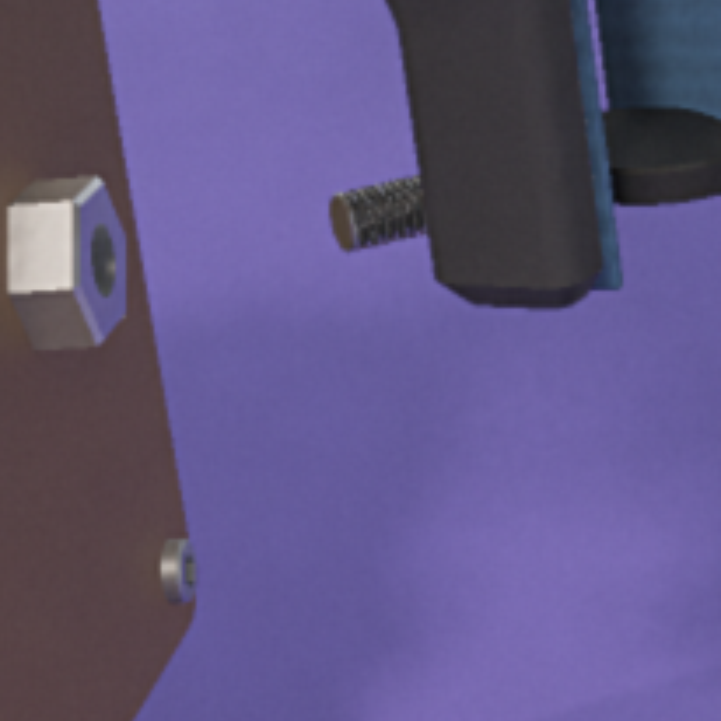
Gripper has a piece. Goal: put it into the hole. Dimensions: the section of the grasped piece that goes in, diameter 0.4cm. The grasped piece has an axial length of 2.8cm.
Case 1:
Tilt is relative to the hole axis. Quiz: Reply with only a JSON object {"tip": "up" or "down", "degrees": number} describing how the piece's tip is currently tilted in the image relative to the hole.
{"tip": "down", "degrees": 8}
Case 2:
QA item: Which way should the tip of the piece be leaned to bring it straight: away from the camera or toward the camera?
The tip should be leaned 33° away from the camera.
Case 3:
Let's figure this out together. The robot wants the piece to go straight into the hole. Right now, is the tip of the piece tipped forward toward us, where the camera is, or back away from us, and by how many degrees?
Forward toward us, 33 degrees.
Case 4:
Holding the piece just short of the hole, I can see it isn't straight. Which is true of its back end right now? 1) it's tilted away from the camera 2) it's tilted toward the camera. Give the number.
1
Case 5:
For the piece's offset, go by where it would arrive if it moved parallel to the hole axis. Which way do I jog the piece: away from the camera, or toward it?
away
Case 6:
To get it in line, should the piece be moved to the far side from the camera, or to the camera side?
To the far side from the camera, 4.0 mm.
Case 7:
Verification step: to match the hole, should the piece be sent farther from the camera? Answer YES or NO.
YES
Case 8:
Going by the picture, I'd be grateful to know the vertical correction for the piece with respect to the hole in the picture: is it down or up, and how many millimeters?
Down, 1.2 mm
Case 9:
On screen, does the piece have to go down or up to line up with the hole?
Down
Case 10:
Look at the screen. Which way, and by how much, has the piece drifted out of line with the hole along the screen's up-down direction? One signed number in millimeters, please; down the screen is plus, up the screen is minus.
-1.2 mm
